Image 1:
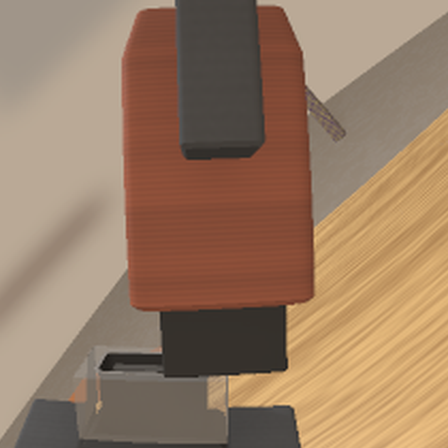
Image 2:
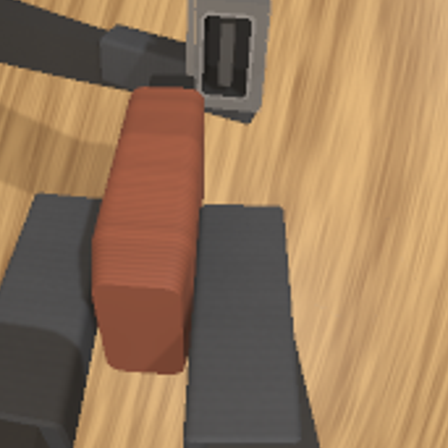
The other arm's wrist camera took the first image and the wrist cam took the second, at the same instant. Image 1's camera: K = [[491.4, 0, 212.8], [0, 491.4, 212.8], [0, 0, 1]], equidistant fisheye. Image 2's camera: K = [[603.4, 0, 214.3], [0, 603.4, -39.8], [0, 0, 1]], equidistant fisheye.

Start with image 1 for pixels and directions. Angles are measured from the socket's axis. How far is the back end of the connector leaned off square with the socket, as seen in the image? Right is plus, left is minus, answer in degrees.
-2°

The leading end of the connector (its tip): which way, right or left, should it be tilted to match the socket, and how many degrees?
Left, 2°

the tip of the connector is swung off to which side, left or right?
right

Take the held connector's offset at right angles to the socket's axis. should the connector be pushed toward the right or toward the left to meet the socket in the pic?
toward the left

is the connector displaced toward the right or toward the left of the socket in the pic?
toward the right

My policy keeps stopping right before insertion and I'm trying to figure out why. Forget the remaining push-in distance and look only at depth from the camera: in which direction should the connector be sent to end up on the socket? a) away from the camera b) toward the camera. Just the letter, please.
a

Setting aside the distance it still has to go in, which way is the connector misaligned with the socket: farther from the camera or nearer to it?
Nearer

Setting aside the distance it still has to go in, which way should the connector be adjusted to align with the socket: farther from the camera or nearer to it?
Farther

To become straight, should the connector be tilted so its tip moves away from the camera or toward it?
It should be tilted so its tip moves away from the camera.

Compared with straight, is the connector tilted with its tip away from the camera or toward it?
It's tilted with its tip toward the camera.
